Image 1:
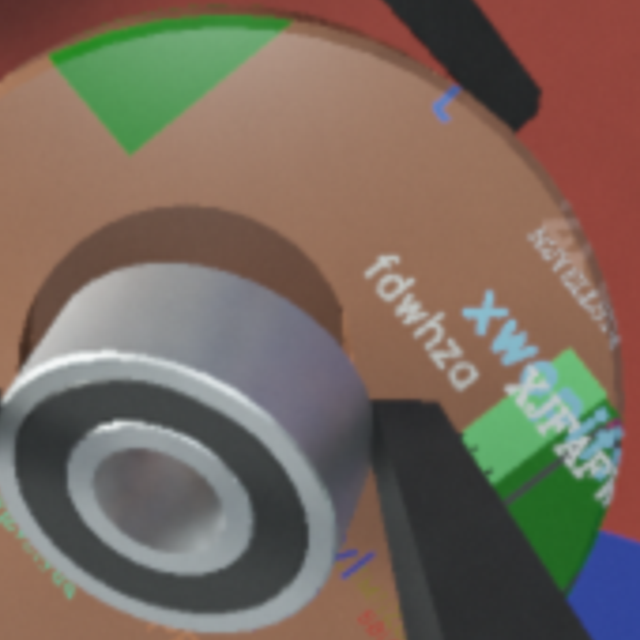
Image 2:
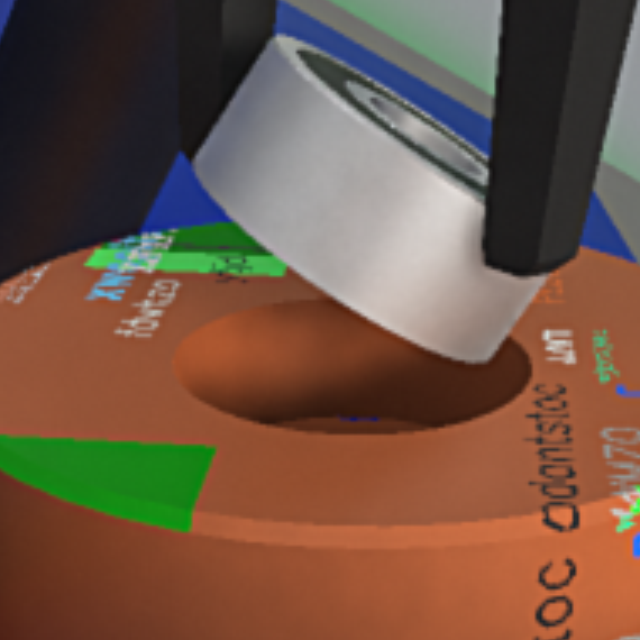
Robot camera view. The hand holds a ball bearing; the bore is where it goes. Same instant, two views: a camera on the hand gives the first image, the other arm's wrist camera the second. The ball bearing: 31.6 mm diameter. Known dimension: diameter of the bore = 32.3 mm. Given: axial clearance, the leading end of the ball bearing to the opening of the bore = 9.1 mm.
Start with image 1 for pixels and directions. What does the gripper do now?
Tilt the ball bearing's tail end 20 degrees right and 25 degrees up in the image, pivoting on its leading end. Shift the ball bearing 2 mm left and 1 mm up in the image. Then slide it straight in.
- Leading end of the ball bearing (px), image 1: (208, 405)
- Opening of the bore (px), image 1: (186, 371)
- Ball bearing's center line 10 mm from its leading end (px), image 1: (170, 479)
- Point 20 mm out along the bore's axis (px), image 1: (183, 431)
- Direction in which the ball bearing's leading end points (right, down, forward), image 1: [0.32, -0.56, 0.77]
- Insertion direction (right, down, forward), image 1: [-0.02, -0.17, 0.98]
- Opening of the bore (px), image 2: (353, 359)
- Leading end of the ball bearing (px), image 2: (345, 255)
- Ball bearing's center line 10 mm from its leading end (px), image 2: (407, 163)
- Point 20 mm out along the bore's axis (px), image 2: (358, 143)
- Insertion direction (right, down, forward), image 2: [-0.03, 0.94, 0.34]
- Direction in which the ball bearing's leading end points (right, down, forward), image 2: [-0.56, 0.80, 0.20]
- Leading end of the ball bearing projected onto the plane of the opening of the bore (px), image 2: (343, 350)
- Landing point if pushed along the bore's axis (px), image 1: (208, 379)
